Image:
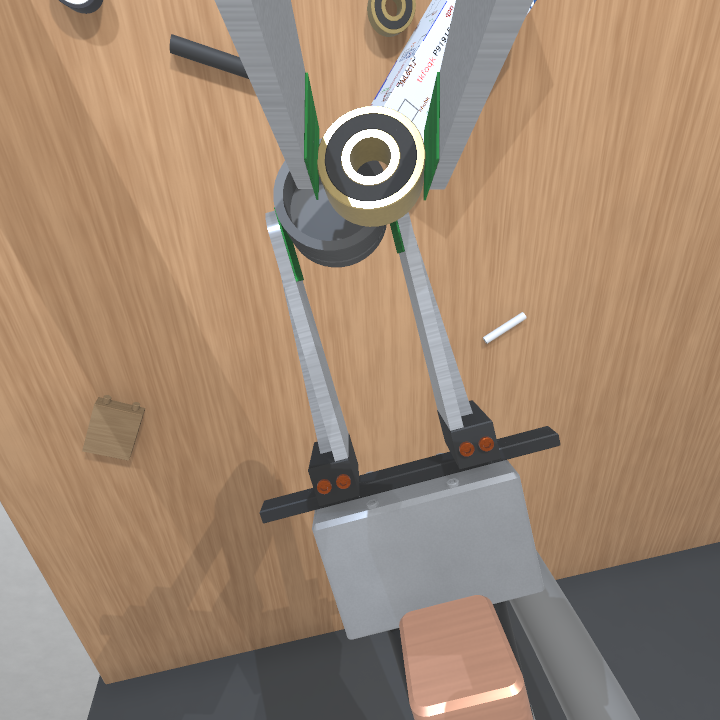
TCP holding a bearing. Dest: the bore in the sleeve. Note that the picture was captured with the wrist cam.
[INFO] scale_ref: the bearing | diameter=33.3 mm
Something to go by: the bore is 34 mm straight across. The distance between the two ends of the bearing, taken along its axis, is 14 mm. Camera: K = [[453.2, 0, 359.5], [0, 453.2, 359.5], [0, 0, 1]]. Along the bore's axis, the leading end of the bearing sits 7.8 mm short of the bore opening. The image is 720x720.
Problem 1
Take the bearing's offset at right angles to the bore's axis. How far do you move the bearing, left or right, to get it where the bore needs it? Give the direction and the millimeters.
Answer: 15 mm left
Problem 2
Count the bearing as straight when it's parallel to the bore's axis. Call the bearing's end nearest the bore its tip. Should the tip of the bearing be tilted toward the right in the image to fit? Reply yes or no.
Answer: no
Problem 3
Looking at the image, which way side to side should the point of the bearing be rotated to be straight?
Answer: Left
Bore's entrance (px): [330, 193]
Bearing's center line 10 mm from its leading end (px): [371, 162]
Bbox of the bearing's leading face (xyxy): [325, 131, 423, 226]
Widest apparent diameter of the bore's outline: 96 px
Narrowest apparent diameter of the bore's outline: 93 px
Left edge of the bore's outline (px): [283, 201]
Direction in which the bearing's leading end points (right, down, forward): [0.10, 0.09, 0.99]
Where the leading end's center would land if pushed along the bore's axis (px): [374, 188]
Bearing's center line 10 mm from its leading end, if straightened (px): [373, 164]
